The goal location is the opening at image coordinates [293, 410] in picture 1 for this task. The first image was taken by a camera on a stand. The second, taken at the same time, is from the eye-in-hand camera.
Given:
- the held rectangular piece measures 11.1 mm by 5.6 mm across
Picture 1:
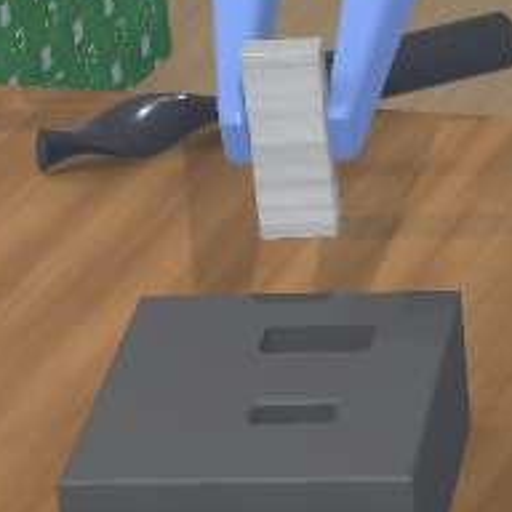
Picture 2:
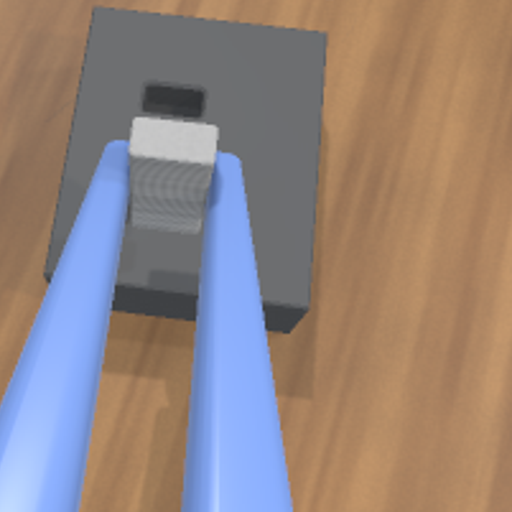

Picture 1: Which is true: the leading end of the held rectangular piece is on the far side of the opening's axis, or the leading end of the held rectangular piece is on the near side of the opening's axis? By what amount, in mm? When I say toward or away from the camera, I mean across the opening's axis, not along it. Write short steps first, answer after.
Picture 1: tip at (301, 230), opening at (293, 410)
Picture 2: tip at (166, 214), opening at (173, 99)
Let g be the gap along the axis, d the offset away from picture 1's camera, and s the offset to the right in picture 1
s ≈ 3.6 mm
In picture 1 it looks 25.2 mm out along the axis: 0.89 g + 0.45 d = 25.2
In picture 2 it looks -18.5 mm out along the axis: 0.48 g - 0.87 d - 0.11 s = -18.5
Solving: g = 13.9 mm, d = 28.5 mm
Answer: 28.5 mm to the far side
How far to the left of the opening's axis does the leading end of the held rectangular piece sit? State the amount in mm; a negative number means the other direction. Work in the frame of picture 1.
-3.6
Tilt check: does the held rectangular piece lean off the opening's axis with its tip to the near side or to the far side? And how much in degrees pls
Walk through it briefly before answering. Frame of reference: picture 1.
If it were straight, the held rectangular piece would be seen about 66° from end-on
It's seen about 66° from end-on
Its top leans 66 - 66 = 0°
Answer: 0°
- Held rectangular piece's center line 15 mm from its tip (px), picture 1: (290, 132)
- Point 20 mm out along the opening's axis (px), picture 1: (280, 277)
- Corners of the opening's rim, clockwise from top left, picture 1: (255, 401), (338, 400), (331, 420), (247, 421)
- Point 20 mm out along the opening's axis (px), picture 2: (176, 41)
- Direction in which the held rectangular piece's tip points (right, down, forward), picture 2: [-0.01, 0.33, 0.94]
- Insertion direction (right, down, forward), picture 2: [0.00, 0.33, 0.94]
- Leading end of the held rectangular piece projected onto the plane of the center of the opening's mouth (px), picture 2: (165, 241)
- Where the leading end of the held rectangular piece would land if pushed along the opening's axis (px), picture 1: (310, 318)
